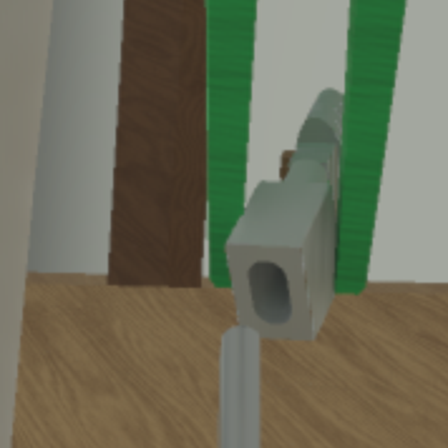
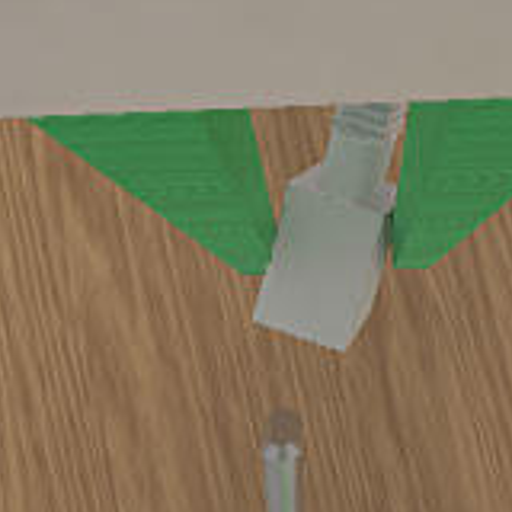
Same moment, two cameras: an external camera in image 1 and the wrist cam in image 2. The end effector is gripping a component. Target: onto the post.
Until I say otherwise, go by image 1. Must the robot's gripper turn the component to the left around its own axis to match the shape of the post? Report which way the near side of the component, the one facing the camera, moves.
No

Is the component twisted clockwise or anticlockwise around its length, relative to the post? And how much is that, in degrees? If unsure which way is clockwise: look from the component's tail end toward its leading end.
Clockwise, 15 degrees

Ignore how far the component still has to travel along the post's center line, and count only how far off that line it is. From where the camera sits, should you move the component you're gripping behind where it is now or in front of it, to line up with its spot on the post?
In front

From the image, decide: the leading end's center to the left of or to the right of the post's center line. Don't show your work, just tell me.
Right

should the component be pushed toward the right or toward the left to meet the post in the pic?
toward the left

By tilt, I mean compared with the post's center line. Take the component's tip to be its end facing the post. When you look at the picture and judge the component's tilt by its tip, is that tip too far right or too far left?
The tip is too far left.

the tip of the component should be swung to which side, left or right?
right

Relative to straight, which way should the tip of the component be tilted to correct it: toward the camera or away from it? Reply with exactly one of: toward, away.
away

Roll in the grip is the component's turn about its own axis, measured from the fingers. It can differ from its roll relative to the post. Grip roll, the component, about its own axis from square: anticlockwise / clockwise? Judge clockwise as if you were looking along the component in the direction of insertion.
Clockwise

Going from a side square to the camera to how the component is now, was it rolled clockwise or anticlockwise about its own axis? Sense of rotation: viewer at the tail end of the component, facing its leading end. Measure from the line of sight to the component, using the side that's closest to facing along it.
Clockwise
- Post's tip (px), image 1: [239, 343]
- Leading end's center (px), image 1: [270, 293]
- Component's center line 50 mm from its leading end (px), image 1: [330, 169]
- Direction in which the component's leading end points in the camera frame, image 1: [-0.29, 0.56, -0.77]
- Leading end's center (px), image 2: [313, 316]
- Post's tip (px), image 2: [280, 426]
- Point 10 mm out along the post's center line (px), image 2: [277, 382]
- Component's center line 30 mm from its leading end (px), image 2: [359, 158]
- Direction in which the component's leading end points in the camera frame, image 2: [-0.26, 0.90, 0.34]
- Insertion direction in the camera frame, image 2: [0.04, 0.85, 0.52]
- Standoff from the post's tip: 19.8 mm
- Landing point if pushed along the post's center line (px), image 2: [318, 404]
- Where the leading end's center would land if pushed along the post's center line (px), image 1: [270, 364]
